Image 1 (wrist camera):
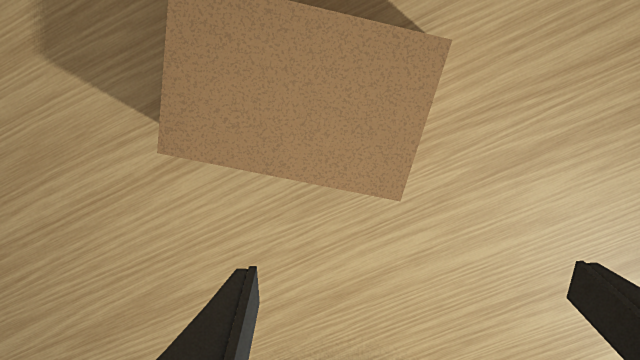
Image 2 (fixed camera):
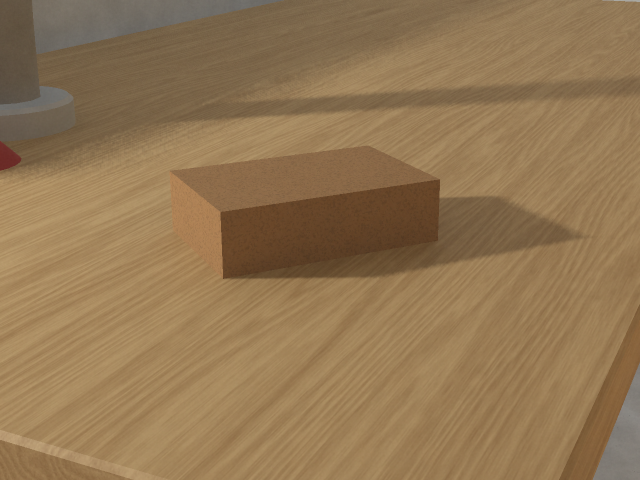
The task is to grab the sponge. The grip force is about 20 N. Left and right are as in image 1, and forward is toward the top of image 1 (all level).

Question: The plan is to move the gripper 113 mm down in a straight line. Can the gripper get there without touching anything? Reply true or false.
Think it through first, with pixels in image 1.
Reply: Path of the gripper's tip: (414, 281) to (357, 135)
Height above the table: 123 mm to 10 mm
After 94 mm, a finger hits the sponge at (285, 157).
Answer: false
